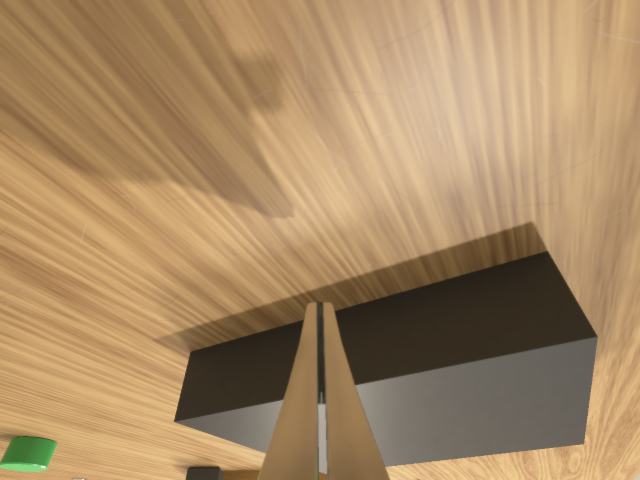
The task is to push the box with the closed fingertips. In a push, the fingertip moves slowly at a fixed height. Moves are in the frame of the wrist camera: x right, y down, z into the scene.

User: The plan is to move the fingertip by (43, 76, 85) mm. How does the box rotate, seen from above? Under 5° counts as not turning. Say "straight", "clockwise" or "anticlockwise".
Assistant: straight
